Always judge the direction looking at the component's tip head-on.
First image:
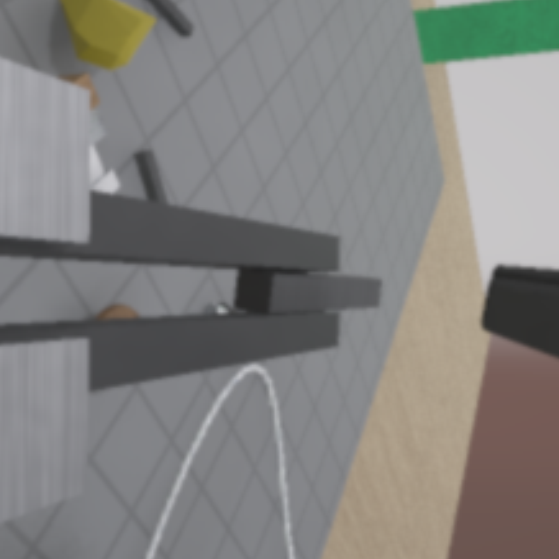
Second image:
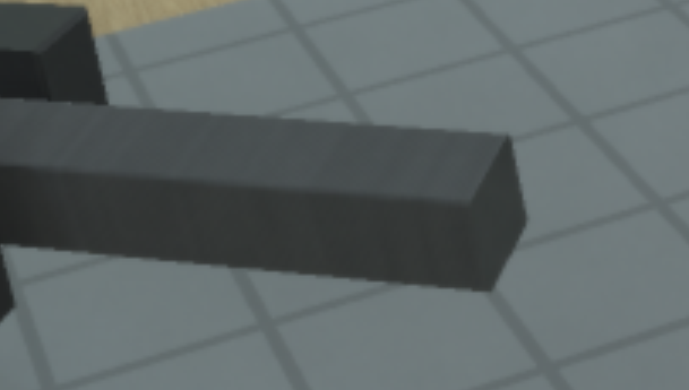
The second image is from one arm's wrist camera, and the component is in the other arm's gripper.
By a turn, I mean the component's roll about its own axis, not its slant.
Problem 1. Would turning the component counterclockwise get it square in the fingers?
no
